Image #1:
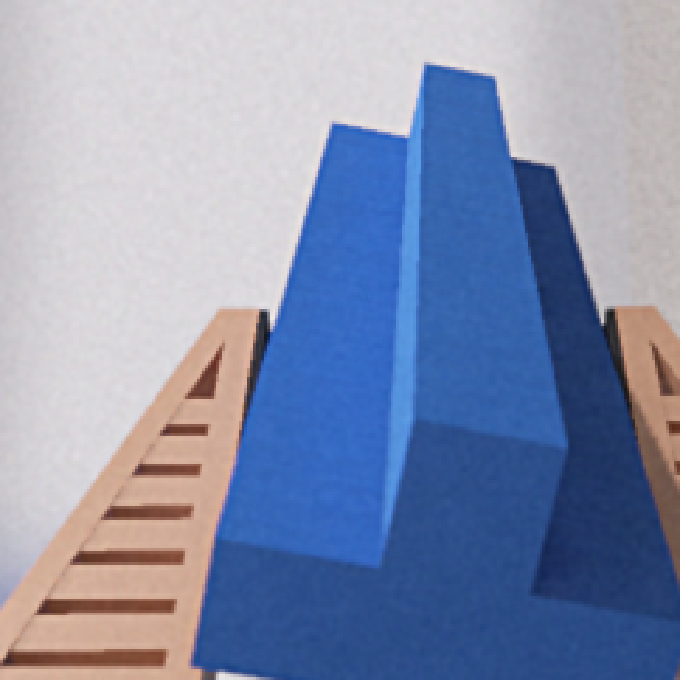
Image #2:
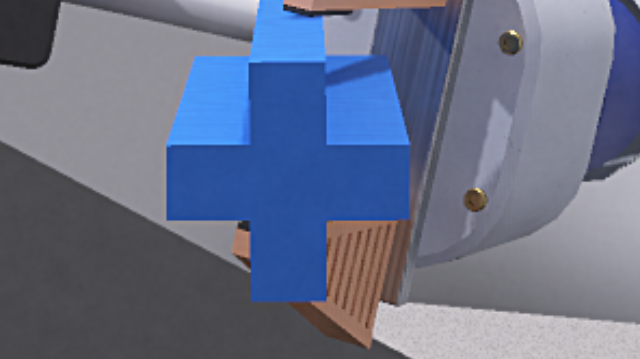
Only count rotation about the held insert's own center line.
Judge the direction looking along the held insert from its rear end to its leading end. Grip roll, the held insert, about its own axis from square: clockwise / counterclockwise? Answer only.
clockwise
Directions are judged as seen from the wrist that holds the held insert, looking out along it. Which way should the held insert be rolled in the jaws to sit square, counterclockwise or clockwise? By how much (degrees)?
12 degrees counterclockwise
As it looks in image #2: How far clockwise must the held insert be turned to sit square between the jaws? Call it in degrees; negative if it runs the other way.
12
